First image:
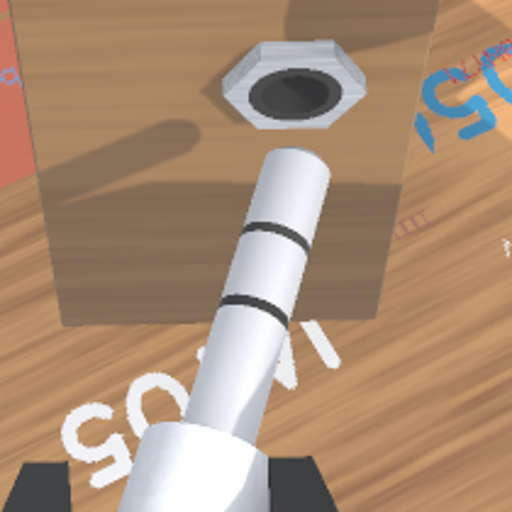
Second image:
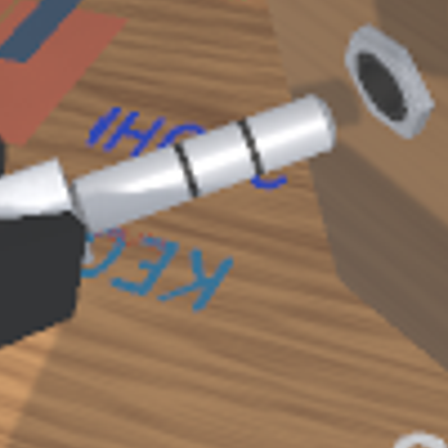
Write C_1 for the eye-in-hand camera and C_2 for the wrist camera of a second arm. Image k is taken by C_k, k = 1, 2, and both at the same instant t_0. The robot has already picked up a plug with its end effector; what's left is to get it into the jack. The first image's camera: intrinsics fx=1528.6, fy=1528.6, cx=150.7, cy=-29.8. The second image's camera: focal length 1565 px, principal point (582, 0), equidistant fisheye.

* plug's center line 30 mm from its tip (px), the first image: (211, 456)
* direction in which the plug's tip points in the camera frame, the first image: [0.30, -0.75, 0.59]

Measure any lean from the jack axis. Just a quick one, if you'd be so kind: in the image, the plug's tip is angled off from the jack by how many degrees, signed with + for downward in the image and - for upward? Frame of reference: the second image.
+12.7°

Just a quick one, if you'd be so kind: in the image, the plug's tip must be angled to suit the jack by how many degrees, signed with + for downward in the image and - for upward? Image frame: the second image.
-12.7°
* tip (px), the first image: (299, 159)
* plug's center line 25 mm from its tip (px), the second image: (118, 194)
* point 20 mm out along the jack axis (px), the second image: (238, 178)
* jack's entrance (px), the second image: (380, 86)
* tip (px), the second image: (329, 119)
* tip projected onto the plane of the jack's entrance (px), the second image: (380, 86)

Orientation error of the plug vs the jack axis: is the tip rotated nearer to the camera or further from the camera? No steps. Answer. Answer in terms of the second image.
nearer

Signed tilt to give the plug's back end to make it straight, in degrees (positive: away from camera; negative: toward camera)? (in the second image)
-13.1°
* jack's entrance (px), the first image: (295, 94)
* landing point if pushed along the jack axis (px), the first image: (294, 94)
